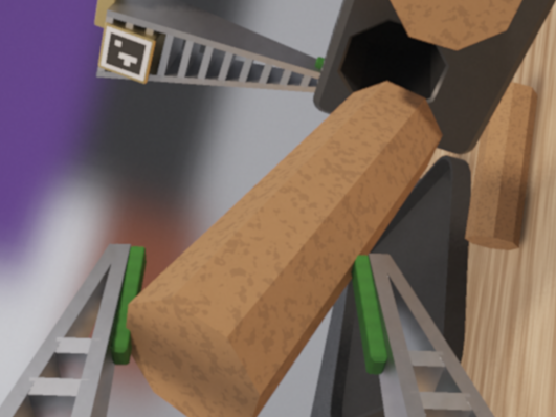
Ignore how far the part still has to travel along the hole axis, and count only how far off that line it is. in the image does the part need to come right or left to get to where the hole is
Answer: left

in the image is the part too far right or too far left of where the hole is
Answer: too far right

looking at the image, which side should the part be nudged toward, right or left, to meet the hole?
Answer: left

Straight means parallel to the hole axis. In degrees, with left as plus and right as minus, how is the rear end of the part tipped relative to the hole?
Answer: +18°

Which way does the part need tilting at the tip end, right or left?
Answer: Left

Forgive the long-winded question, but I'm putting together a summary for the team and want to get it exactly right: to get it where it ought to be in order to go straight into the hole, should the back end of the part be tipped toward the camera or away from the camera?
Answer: Away

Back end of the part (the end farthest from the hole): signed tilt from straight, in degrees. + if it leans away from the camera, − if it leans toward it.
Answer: -5°
